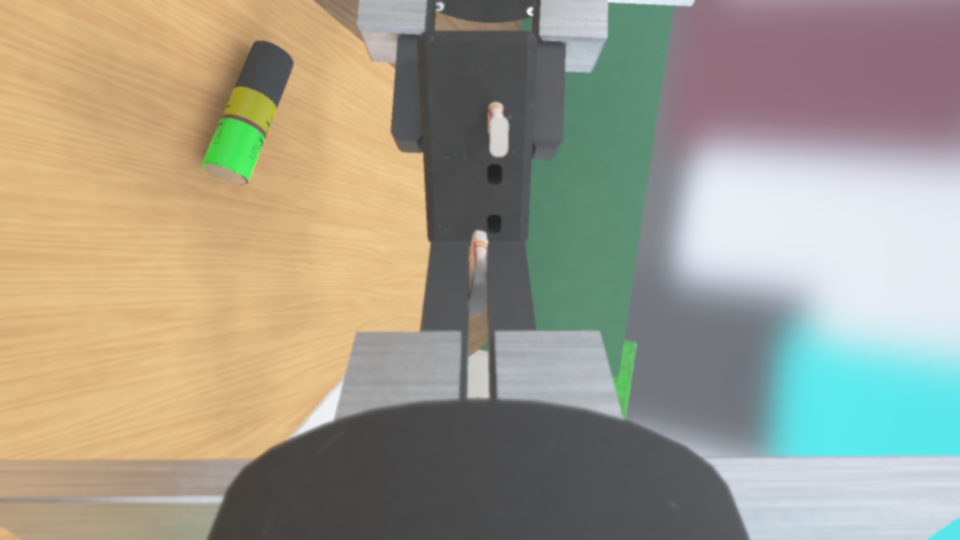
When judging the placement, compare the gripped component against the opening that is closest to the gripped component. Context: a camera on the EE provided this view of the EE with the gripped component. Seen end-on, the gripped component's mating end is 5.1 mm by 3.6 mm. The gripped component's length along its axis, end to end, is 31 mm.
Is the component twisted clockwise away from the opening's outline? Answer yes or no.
Yes
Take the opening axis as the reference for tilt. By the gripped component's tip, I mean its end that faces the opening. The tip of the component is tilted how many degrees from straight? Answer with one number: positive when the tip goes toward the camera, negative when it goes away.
+3°
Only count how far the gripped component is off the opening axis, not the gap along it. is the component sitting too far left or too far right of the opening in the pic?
too far left
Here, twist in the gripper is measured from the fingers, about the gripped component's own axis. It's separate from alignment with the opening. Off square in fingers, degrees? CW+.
+12°
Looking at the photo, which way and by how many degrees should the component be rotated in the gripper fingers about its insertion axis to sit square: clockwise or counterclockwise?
counterclockwise, 12°
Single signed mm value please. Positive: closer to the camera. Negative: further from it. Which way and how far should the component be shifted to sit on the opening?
2
